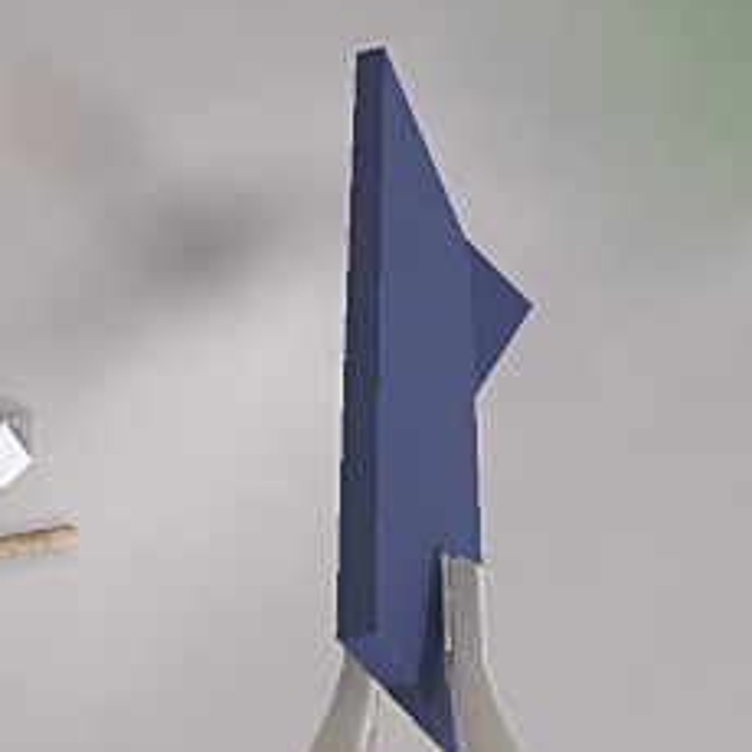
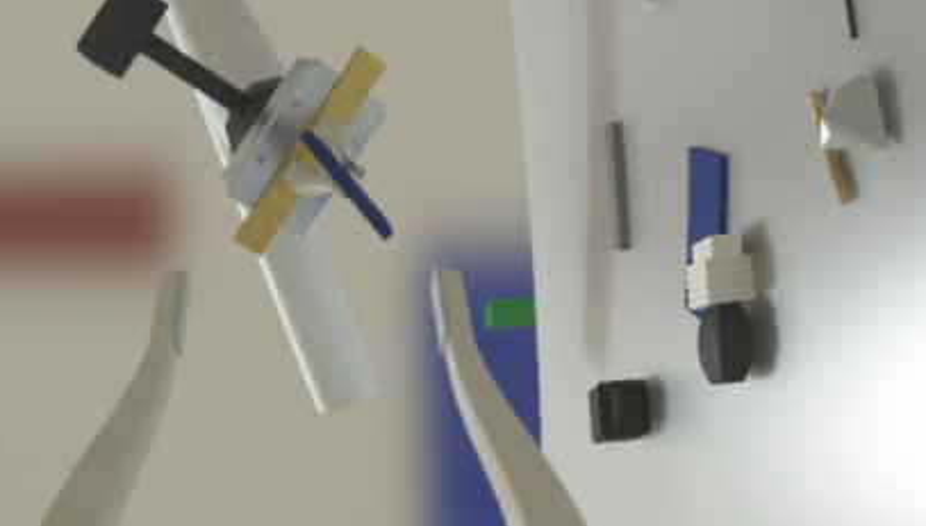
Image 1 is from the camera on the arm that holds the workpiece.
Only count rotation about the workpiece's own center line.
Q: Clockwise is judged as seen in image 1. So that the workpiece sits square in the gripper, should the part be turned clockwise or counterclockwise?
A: clockwise
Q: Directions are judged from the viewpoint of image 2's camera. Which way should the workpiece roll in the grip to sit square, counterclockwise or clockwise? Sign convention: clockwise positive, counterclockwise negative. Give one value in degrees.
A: -16.9
